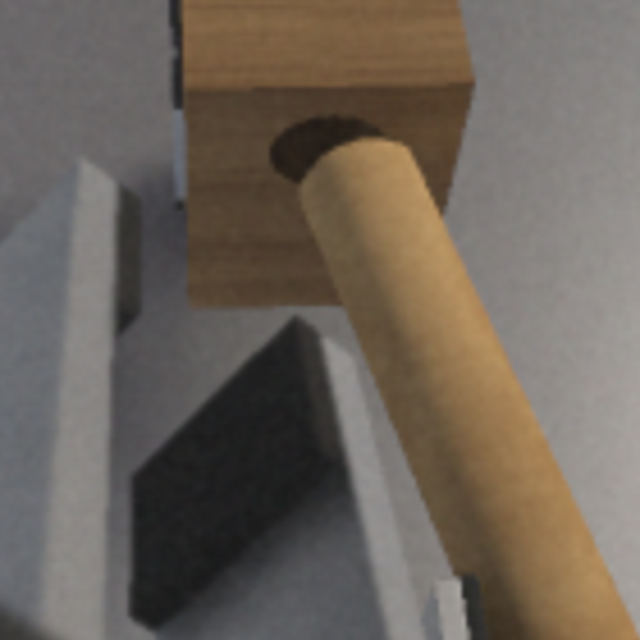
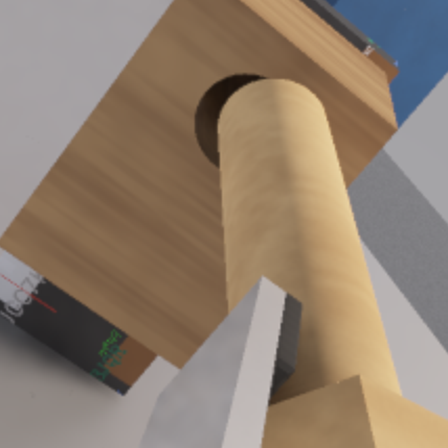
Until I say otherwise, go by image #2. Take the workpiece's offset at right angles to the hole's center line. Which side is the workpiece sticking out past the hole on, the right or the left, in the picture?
right
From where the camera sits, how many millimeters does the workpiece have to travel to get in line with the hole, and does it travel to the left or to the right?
4.9 mm, to the left
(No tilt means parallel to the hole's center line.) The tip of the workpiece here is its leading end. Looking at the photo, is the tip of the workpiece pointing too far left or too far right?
It's pointing too far left.
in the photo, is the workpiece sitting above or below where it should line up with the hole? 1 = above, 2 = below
1
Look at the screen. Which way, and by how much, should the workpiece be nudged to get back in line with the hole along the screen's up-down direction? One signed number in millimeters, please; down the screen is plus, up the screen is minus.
+2.2 mm
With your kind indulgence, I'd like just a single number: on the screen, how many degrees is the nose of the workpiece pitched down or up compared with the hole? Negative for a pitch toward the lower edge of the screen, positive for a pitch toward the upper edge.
+15°
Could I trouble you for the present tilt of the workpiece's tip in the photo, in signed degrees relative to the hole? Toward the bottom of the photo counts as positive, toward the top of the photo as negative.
-15°
